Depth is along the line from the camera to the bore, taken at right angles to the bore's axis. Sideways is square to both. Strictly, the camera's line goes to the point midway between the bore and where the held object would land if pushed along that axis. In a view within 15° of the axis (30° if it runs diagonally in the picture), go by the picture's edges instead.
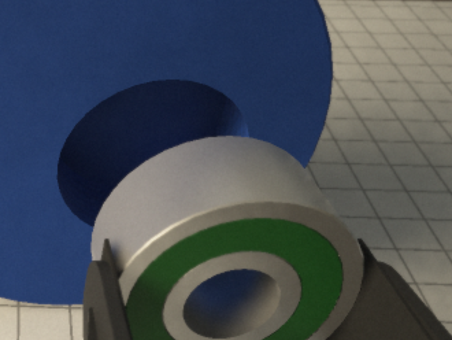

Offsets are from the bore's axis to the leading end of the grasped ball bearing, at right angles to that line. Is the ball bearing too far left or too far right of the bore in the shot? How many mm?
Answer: Right, 5.1 mm

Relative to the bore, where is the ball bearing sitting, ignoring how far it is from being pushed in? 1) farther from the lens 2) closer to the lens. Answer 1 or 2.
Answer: 2

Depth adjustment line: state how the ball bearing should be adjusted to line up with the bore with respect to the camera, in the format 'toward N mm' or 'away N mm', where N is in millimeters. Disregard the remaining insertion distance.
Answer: away 2.0 mm

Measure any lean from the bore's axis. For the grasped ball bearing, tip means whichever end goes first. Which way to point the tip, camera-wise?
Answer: Toward the camera.

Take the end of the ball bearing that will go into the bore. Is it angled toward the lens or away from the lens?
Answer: Away from the lens

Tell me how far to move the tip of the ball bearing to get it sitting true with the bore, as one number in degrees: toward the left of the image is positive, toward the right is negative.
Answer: -3°

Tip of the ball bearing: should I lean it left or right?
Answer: Right.

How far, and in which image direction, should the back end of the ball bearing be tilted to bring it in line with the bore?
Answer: 3° to the left
